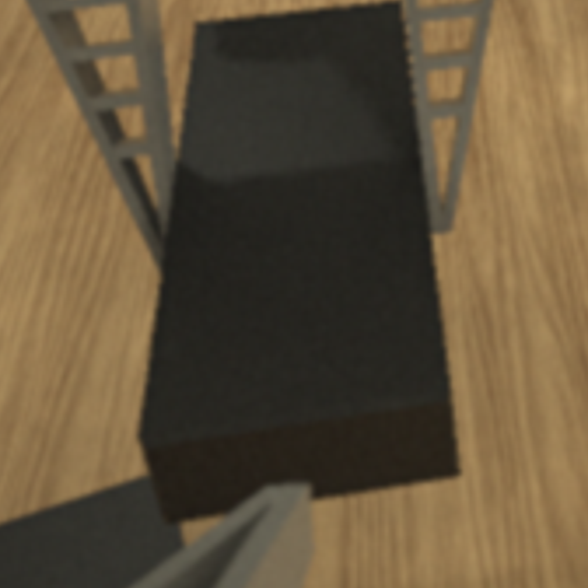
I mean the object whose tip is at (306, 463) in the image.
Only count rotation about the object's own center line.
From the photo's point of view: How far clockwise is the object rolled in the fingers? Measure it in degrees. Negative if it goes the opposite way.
0
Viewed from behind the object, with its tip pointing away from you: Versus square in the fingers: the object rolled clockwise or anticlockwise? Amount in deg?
0 deg
